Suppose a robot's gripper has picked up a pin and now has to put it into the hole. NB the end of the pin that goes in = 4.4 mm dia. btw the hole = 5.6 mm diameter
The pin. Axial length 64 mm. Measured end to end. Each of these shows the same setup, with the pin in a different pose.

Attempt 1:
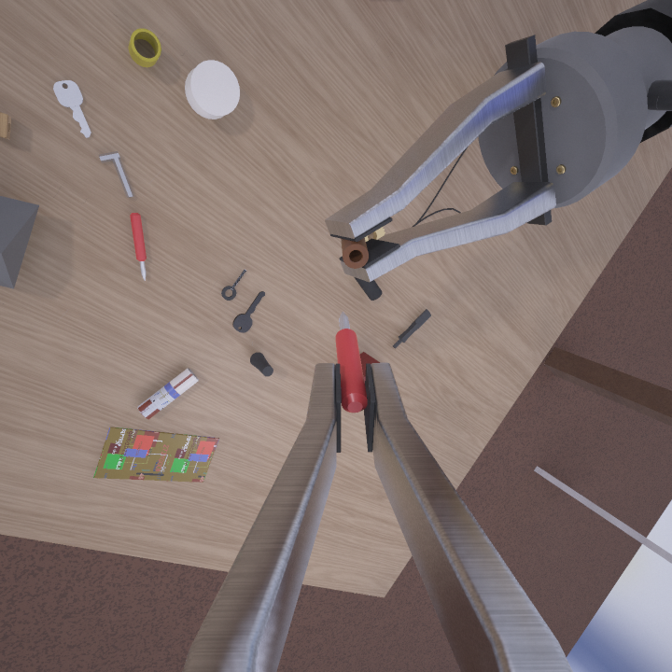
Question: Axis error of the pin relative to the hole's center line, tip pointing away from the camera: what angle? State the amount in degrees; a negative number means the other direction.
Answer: -1

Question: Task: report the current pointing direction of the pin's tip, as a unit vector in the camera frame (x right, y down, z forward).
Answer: [-0.05, -0.55, 0.83]

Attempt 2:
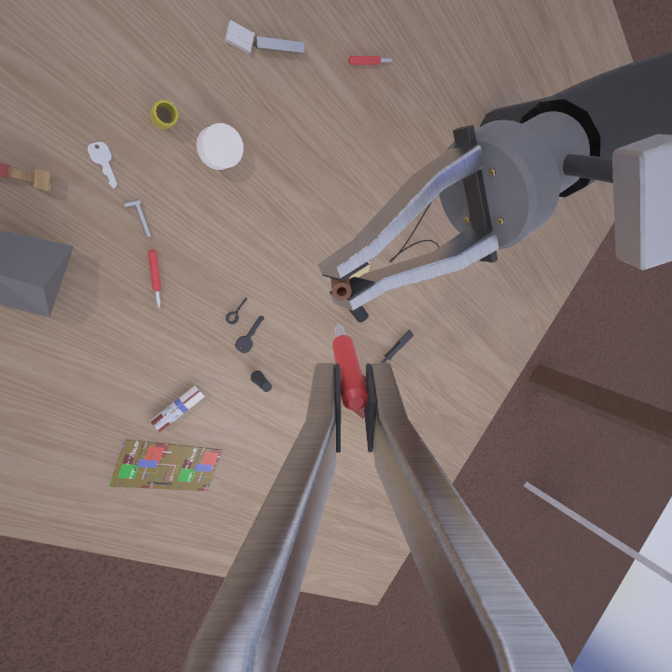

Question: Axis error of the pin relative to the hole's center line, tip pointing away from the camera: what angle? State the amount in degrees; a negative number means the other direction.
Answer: +2

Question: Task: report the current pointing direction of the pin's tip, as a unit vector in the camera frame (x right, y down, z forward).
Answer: [-0.09, -0.44, 0.89]

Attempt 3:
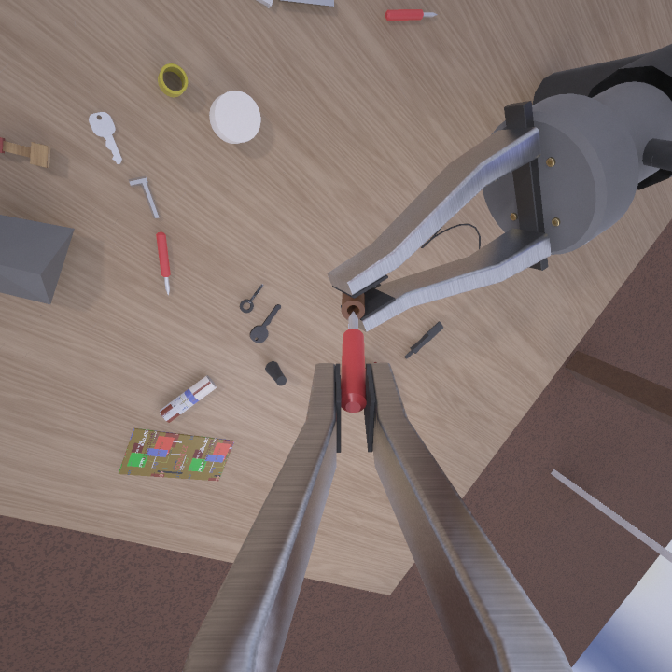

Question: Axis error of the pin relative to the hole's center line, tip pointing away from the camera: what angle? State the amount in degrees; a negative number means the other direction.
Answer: 0

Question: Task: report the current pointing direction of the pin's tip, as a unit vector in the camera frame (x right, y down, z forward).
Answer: [0.04, -0.55, 0.84]

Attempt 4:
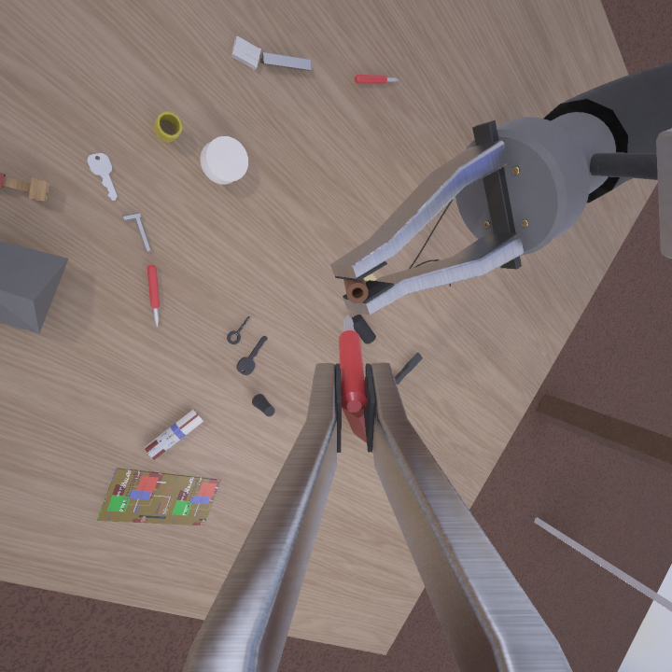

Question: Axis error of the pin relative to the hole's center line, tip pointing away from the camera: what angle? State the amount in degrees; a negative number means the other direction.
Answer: -6

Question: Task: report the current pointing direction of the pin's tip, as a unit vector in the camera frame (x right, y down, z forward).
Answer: [-0.01, -0.52, 0.85]

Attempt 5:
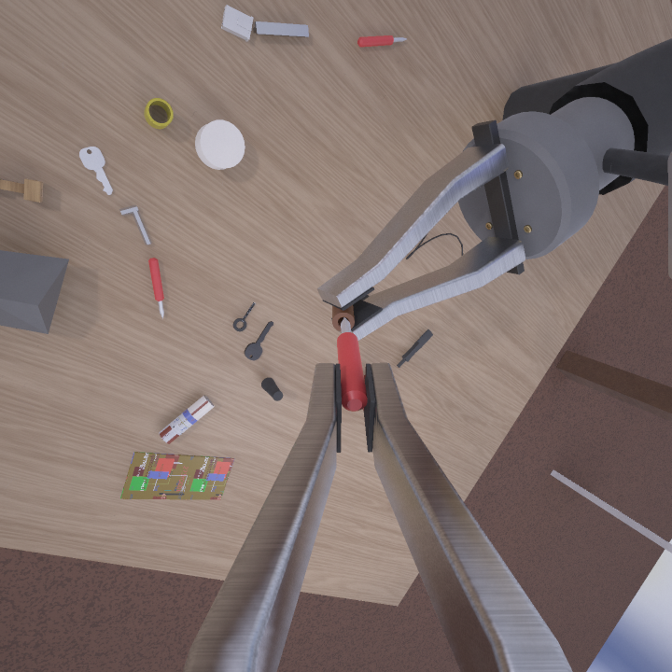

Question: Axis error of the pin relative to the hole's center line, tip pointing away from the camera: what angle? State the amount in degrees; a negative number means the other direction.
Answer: +2

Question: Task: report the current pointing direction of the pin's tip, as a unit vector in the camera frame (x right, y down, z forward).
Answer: [-0.04, -0.49, 0.87]

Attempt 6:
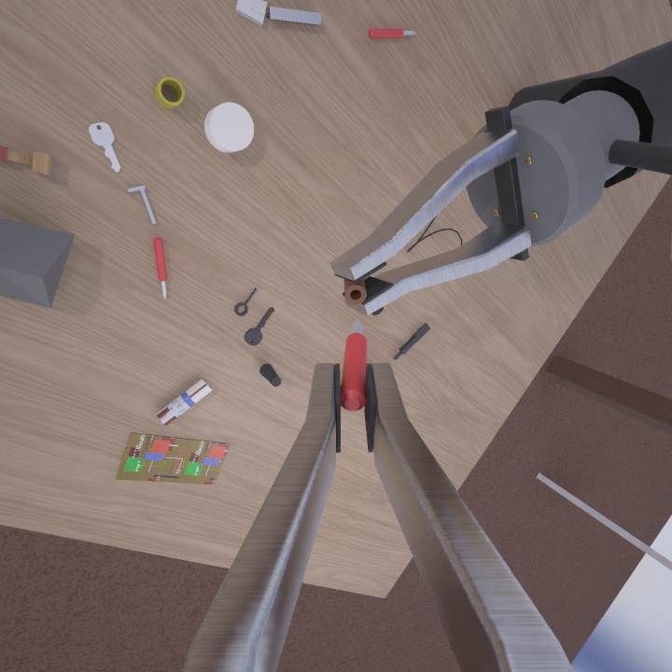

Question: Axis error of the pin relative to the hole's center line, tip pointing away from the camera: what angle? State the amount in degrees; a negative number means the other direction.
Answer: +3

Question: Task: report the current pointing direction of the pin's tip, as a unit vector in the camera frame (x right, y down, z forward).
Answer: [0.08, -0.48, 0.87]

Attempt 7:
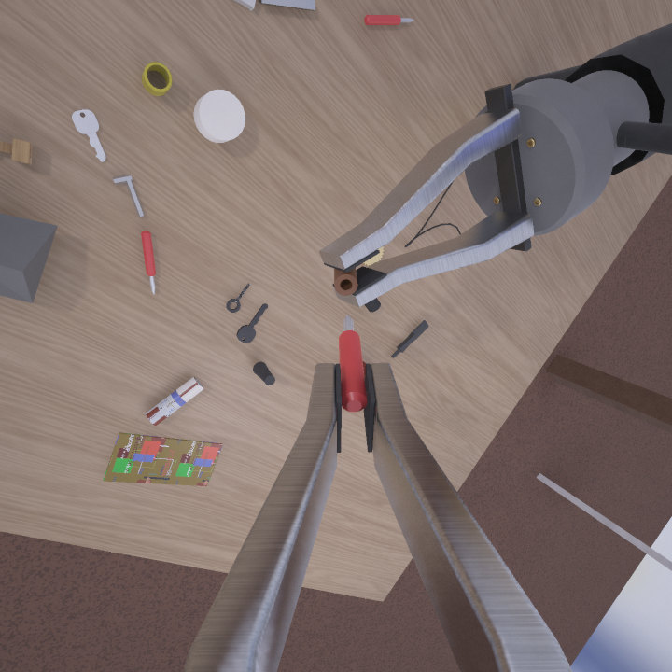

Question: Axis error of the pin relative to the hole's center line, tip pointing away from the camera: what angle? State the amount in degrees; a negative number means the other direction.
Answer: 0

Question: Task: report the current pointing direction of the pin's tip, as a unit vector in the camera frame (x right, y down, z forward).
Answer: [-0.01, -0.52, 0.85]

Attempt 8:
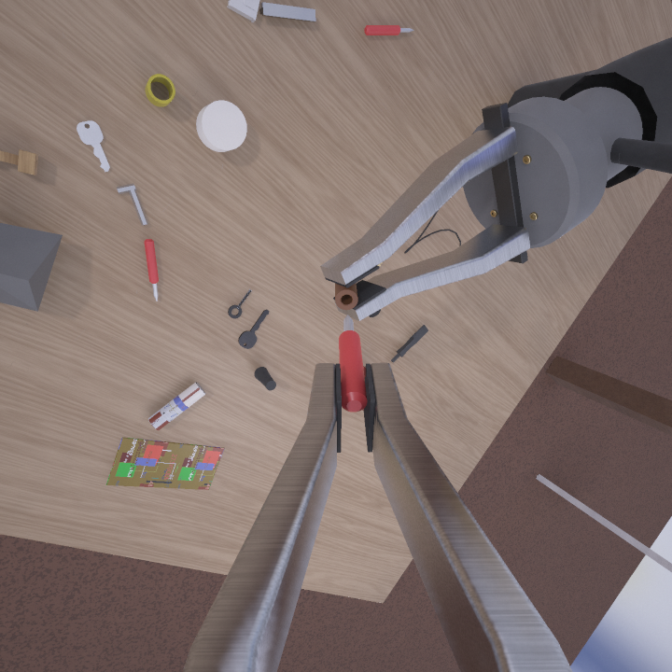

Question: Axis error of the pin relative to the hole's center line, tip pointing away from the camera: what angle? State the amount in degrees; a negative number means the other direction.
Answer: 0

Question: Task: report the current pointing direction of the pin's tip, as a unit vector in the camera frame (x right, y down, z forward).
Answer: [-0.01, -0.52, 0.85]
